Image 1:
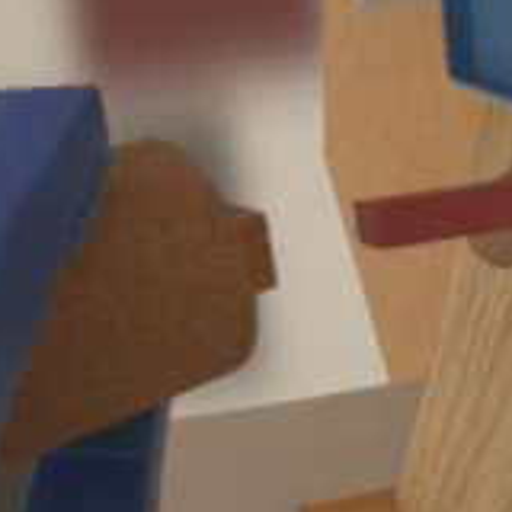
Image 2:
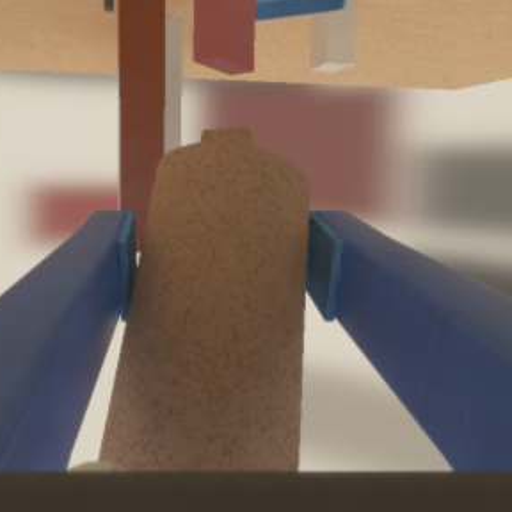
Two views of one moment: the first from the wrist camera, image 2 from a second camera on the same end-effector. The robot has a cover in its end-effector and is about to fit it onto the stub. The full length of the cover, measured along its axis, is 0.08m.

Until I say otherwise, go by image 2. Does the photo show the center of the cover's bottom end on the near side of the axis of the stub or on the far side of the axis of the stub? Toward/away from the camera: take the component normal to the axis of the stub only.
Far side
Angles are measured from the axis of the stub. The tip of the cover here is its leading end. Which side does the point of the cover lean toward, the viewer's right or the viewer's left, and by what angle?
The viewer's right, 5°
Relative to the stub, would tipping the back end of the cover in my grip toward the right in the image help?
Yes
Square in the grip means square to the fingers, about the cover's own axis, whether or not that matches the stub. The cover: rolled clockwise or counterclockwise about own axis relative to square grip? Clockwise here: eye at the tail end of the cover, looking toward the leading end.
Counterclockwise
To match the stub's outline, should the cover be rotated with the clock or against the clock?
against
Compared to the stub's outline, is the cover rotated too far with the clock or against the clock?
with
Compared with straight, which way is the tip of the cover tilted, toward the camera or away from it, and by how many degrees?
Away from the camera, 28°
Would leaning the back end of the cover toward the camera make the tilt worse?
Yes
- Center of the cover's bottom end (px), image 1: (233, 237)
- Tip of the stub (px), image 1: (365, 224)
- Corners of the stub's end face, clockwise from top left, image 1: (352, 201), (374, 202), (381, 250), (358, 243)
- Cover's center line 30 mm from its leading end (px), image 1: (76, 293)
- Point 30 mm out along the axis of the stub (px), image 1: (187, 250)
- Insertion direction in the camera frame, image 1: [0.98, -0.14, 0.10]
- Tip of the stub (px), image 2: (224, 67)
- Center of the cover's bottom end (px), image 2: (235, 151)
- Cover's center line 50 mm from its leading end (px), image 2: (213, 333)
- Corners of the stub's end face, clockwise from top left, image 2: (192, 61), (218, 57), (253, 72), (229, 75)
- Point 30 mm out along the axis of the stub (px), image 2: (222, 180)
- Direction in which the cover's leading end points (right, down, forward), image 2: [0.17, -0.91, 0.37]
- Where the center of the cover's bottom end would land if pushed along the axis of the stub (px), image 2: (237, 73)
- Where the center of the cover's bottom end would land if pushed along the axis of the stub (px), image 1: (356, 219)
